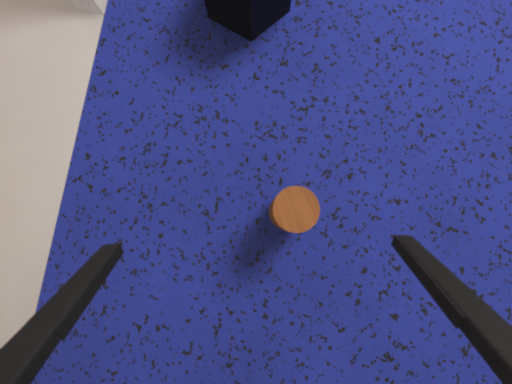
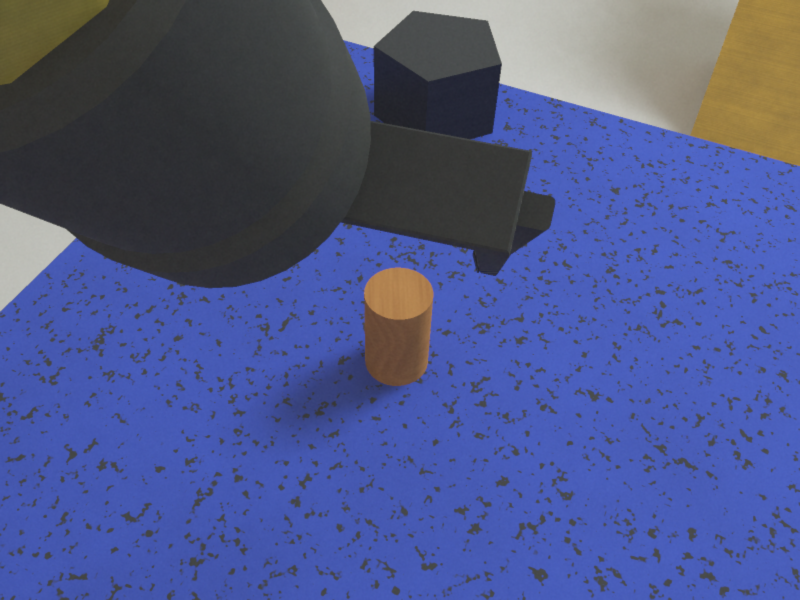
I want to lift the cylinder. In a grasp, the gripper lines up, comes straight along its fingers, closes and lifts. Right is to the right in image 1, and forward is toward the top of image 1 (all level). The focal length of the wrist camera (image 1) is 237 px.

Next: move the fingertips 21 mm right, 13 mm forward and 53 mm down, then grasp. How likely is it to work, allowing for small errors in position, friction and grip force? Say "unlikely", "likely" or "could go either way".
likely
